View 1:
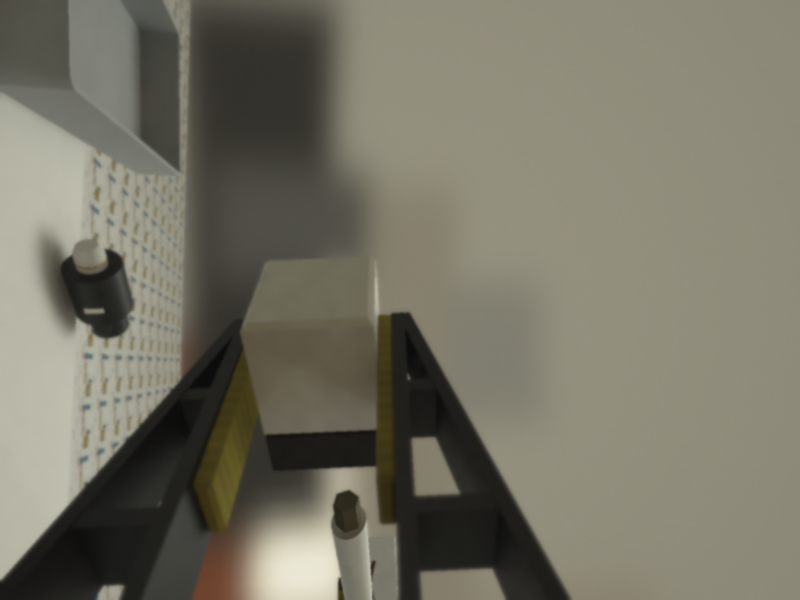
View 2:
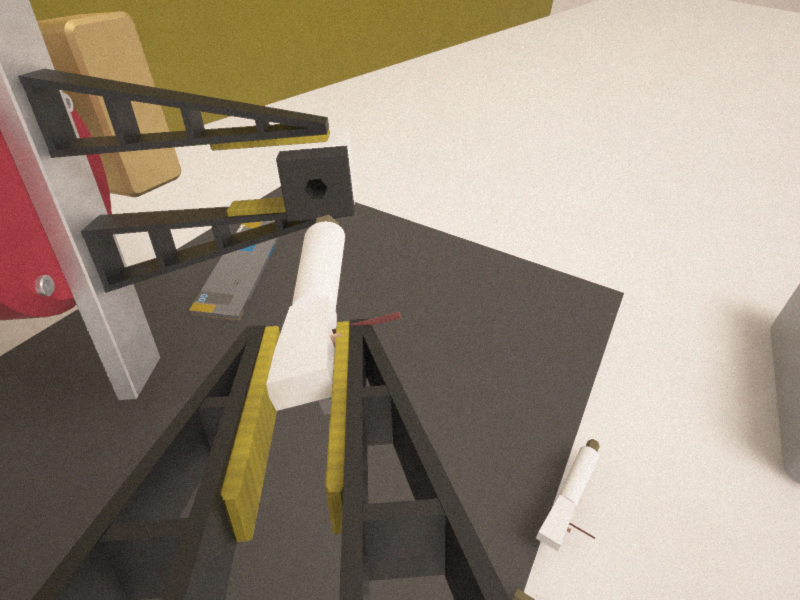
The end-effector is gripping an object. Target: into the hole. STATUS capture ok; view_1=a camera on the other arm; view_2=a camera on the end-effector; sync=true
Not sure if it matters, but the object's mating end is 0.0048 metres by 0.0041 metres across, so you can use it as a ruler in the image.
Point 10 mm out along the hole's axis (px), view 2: (312,205)
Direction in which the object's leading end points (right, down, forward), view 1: [-0.03, -0.84, -0.54]
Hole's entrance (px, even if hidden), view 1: (333,427)
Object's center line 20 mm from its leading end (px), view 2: (318,275)

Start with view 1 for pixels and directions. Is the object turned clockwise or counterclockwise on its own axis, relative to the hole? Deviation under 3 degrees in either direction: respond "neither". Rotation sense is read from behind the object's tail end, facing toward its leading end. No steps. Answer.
Counterclockwise
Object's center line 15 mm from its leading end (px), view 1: (352,552)
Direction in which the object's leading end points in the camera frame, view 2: [-0.05, -0.51, 0.86]
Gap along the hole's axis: 21.1 mm
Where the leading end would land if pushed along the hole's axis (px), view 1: (333,410)
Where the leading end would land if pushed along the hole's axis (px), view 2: (331,188)
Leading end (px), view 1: (345,500)
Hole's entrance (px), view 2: (316,189)
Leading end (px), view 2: (326,225)

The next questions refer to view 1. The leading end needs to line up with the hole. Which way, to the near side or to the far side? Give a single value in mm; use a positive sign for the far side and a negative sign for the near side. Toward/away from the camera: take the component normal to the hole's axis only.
-3.4

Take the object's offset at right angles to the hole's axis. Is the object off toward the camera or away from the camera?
away from the camera

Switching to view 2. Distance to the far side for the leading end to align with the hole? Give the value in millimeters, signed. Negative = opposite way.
0.9

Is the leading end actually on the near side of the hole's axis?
Yes
